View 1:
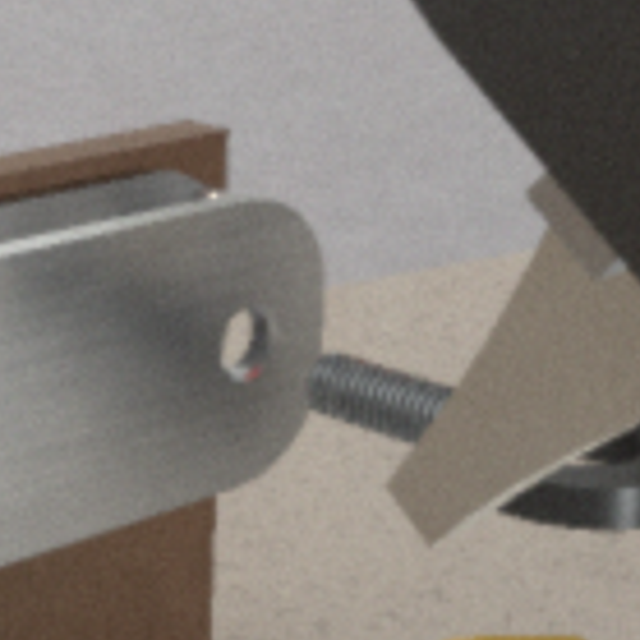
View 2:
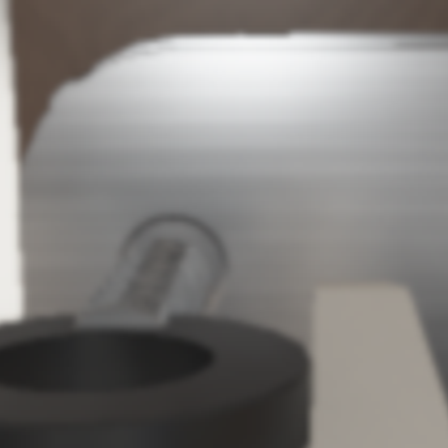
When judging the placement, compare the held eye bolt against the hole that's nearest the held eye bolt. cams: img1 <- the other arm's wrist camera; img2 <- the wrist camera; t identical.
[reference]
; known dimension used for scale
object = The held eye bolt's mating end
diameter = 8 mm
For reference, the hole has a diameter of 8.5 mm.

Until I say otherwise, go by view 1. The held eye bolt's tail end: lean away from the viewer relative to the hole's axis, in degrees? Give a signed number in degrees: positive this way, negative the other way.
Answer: +4.0
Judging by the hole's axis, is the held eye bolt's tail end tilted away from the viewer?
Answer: Yes
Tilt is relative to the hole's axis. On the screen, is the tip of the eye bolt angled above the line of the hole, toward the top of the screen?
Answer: No
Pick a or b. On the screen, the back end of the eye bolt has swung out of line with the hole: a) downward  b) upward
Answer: b
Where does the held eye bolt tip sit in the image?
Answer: (325, 381)
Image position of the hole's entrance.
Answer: (249, 343)
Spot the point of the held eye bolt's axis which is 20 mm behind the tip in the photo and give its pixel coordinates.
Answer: (469, 428)
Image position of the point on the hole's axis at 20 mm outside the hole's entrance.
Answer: (374, 388)
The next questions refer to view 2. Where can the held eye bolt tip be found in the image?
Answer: (165, 285)
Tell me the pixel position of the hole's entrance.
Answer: (173, 270)
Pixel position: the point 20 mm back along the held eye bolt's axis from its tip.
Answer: (127, 347)
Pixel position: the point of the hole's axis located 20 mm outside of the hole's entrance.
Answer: (161, 323)
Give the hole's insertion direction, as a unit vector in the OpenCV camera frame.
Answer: [-0.08, -0.27, 0.96]
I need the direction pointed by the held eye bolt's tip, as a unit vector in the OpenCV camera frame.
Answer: [0.00, -0.27, 0.96]
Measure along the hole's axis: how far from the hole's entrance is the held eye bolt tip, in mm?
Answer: 12.5 mm
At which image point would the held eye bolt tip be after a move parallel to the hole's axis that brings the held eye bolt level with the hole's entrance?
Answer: (172, 255)
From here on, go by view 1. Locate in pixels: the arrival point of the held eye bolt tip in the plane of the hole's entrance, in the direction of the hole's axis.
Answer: (249, 354)
